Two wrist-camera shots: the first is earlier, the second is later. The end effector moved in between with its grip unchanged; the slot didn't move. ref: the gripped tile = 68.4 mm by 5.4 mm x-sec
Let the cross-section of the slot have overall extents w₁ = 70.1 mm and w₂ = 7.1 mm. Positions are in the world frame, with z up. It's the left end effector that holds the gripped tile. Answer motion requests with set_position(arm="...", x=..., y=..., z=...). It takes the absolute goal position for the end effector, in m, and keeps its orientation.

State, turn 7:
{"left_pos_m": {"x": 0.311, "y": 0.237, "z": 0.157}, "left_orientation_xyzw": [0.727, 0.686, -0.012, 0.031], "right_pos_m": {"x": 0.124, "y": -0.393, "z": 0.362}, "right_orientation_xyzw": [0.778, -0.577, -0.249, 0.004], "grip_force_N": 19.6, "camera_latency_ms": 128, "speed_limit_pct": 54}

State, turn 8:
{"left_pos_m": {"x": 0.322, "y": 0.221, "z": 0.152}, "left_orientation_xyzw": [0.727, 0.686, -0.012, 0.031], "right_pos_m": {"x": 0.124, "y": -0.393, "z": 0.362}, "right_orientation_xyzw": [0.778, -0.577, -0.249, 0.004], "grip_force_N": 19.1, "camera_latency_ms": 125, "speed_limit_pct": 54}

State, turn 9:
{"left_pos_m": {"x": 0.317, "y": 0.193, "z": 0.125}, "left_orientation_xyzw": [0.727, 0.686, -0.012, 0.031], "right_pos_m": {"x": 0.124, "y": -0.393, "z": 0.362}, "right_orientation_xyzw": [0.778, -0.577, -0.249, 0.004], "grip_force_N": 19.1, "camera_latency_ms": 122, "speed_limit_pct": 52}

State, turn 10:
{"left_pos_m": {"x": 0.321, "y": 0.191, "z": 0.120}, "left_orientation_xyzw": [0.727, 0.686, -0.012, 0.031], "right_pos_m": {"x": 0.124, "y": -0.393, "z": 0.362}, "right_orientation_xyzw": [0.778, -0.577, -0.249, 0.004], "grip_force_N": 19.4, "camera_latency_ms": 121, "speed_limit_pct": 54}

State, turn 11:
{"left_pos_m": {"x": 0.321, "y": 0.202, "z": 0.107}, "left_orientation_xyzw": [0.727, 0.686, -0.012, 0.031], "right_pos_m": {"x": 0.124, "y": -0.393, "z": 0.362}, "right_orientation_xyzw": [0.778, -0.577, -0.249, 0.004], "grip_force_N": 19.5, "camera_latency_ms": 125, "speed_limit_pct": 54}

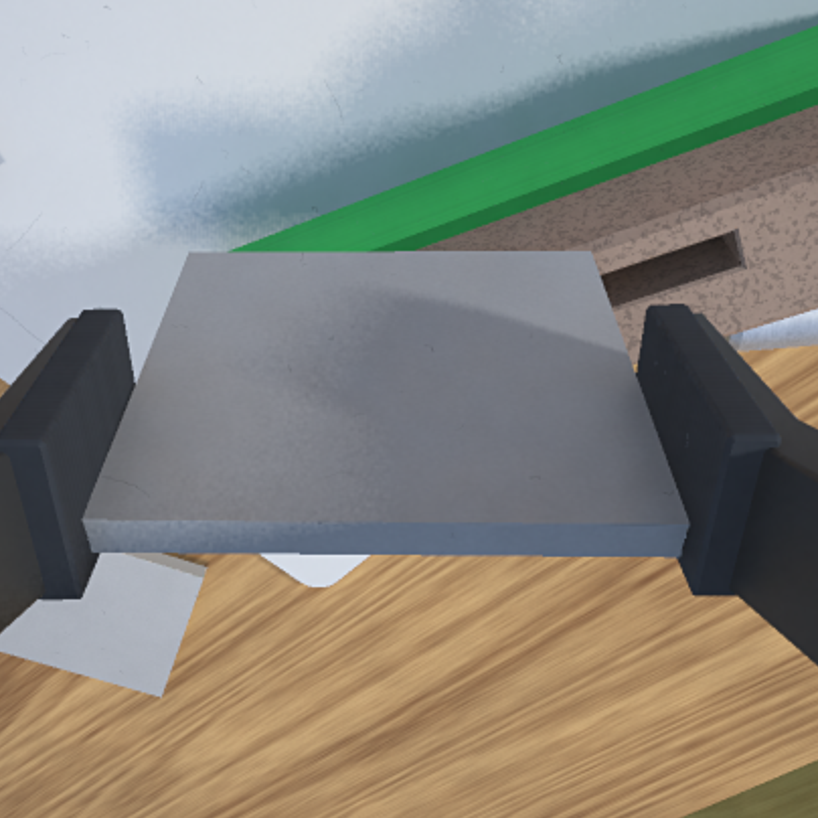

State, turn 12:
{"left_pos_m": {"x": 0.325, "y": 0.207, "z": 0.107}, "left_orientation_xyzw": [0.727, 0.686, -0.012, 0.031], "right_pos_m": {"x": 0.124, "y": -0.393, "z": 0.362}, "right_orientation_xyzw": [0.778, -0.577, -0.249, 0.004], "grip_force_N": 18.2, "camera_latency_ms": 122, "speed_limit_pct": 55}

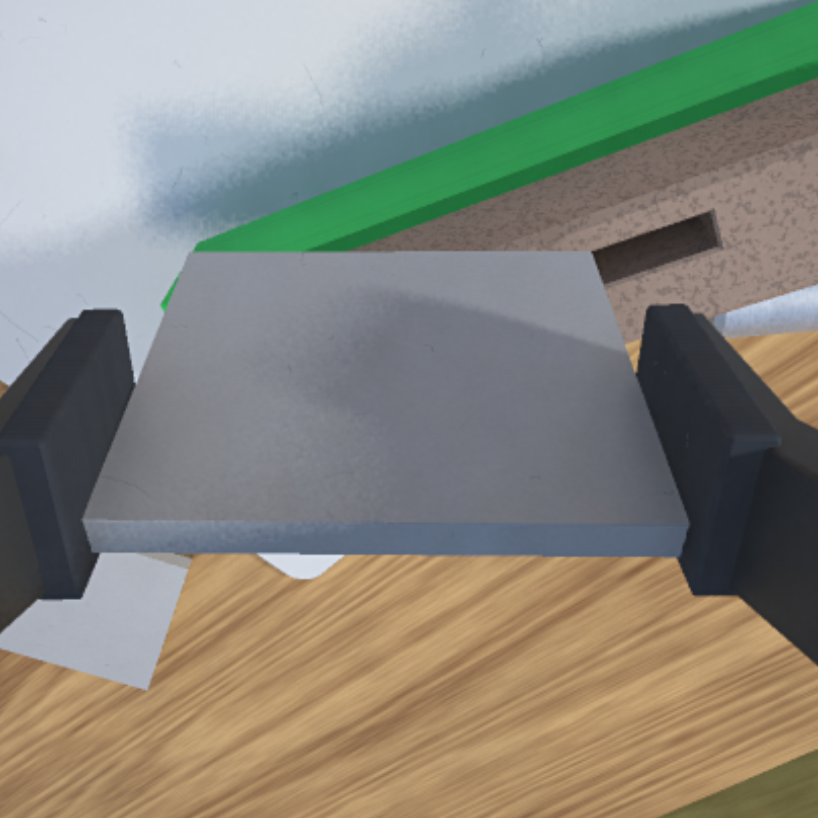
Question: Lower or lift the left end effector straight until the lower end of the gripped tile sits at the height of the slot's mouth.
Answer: set_position(arm="left", x=0.325, y=0.207, z=0.099)
